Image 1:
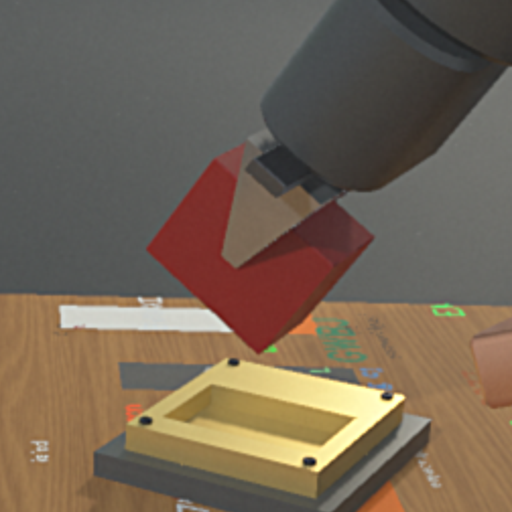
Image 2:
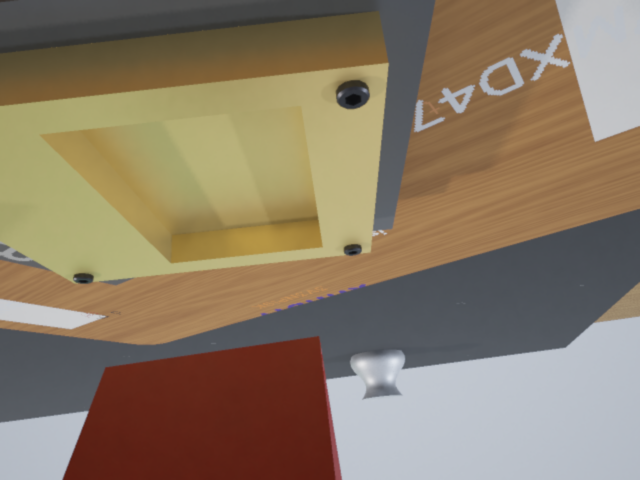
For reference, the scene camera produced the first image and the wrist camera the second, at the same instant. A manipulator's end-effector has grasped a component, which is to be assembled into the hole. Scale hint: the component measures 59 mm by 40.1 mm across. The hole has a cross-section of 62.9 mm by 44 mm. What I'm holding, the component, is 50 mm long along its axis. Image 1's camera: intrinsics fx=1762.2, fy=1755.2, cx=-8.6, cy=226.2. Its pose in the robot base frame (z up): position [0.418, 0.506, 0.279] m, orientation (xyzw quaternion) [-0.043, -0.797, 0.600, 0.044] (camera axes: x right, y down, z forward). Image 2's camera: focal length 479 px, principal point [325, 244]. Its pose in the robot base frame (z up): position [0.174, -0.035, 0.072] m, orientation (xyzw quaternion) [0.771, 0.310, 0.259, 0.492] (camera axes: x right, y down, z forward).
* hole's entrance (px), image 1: [259, 417]
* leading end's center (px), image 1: [224, 287]
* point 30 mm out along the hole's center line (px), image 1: [264, 344]
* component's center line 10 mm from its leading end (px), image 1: [238, 270]
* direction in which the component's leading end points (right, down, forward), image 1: [-0.47, 0.69, 0.55]
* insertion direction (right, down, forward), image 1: [-0.02, 0.96, 0.28]
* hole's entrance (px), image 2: [218, 205]
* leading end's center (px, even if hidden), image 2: [244, 443]
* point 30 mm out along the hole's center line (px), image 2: [219, 337]
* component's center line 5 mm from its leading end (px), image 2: [243, 464]
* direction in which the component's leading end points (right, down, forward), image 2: [-0.09, -0.54, 0.84]
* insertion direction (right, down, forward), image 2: [-0.09, -0.92, 0.38]
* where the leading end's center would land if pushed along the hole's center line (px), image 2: [239, 236]
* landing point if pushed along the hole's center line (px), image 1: [217, 407]

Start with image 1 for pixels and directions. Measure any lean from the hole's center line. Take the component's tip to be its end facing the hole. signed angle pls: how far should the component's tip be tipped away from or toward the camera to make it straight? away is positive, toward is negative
-18°

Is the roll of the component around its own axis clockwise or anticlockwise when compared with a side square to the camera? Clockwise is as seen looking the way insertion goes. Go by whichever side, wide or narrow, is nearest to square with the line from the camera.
clockwise

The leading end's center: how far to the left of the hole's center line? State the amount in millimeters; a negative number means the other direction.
+17

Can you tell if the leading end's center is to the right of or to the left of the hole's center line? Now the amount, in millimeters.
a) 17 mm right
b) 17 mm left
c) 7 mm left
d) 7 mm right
b

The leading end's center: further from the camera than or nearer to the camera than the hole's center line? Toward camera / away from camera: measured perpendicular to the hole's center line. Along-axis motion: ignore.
further

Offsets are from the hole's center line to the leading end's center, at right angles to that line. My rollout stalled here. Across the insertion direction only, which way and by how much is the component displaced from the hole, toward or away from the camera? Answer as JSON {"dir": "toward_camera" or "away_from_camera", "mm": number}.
{"dir": "away_from_camera", "mm": 6}

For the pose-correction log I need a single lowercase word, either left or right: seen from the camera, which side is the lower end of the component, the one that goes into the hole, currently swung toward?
left

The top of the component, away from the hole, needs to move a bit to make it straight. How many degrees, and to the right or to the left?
30° to the left
